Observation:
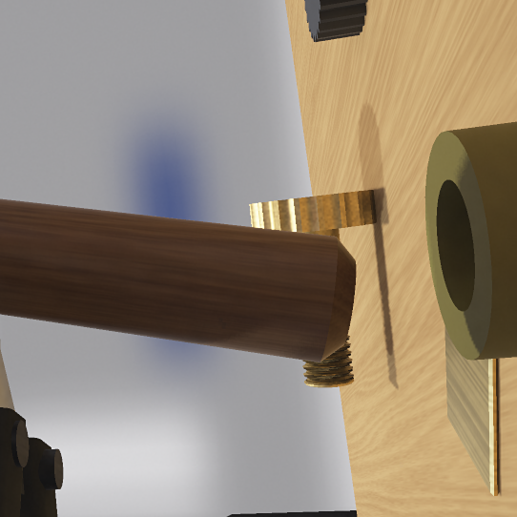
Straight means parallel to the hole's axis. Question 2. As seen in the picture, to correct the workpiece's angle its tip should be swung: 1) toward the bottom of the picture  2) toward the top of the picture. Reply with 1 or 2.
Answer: 2

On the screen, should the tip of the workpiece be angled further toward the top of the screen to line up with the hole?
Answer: Yes

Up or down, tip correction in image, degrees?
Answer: Up 13°

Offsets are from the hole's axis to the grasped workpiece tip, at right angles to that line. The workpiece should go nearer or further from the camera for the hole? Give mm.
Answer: Further, 1.6 mm.

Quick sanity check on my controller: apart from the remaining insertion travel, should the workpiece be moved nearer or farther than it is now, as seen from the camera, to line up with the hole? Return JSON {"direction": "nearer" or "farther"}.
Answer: {"direction": "farther"}

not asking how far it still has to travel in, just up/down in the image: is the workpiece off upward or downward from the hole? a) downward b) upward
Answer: a

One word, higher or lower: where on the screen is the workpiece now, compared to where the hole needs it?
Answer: lower

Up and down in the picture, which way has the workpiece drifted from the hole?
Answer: Down
